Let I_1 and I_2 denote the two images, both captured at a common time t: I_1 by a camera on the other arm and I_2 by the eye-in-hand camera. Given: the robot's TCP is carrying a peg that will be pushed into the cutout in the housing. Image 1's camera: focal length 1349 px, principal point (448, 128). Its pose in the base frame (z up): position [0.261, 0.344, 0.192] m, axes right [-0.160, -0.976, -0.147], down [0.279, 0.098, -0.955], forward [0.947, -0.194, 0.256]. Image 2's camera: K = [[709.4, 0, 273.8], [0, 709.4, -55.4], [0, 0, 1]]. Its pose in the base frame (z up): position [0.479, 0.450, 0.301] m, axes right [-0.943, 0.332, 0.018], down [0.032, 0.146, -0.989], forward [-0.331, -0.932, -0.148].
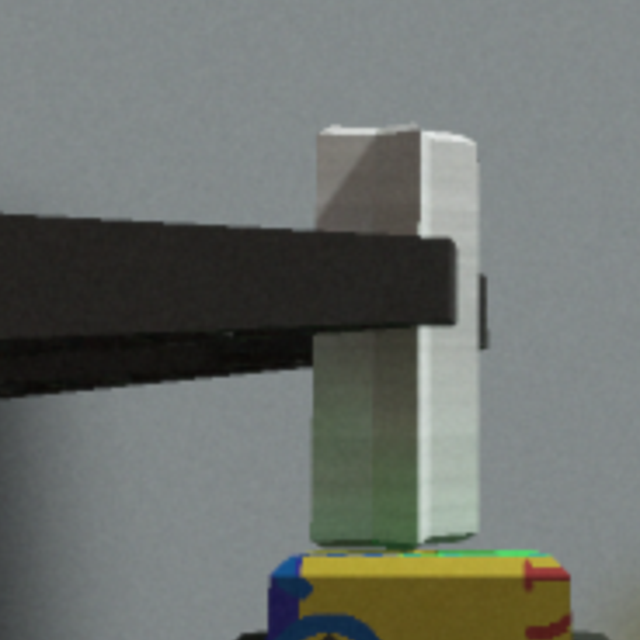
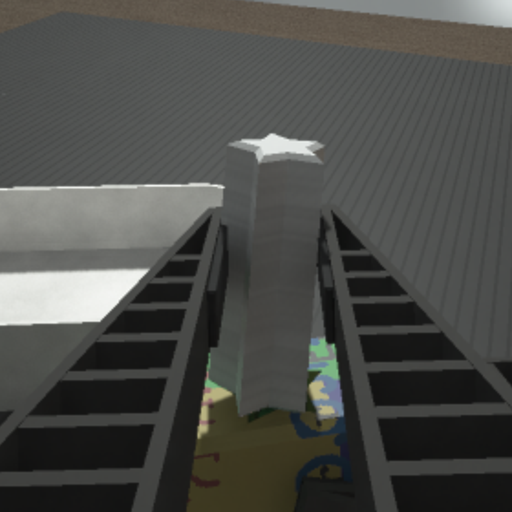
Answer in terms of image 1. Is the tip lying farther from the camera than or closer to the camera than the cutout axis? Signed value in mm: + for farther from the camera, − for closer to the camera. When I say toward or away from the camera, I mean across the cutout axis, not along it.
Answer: 3
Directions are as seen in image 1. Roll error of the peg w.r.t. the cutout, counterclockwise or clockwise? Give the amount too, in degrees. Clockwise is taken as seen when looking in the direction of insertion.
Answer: 3 deg counterclockwise
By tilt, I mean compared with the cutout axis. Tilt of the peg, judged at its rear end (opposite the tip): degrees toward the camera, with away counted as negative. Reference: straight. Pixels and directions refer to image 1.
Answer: 6°
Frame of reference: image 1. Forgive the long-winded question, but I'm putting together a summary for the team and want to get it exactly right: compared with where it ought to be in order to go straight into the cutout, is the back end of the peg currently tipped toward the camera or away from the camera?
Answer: Toward
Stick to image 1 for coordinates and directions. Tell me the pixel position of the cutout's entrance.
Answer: (404, 552)
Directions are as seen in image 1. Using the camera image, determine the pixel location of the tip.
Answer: (387, 542)
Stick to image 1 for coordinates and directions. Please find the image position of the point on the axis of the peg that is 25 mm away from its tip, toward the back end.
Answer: (388, 340)
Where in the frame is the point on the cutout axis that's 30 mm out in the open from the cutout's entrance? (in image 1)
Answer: (406, 308)
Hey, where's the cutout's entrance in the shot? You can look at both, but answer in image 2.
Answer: (274, 387)
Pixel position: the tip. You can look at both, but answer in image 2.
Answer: (261, 391)
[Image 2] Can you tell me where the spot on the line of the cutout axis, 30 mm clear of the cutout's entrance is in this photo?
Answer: (270, 248)
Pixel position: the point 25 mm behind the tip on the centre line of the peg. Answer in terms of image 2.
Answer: (271, 272)
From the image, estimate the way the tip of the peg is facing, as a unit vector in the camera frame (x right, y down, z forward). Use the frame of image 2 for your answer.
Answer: [-0.08, 1.00, -0.01]
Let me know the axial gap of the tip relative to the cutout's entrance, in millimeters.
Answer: 1
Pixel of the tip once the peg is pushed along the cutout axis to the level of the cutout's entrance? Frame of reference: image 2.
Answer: (261, 396)
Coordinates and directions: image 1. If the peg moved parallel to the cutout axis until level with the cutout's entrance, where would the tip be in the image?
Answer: (386, 552)
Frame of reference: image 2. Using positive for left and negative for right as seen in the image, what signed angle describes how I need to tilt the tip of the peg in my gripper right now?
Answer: -6°
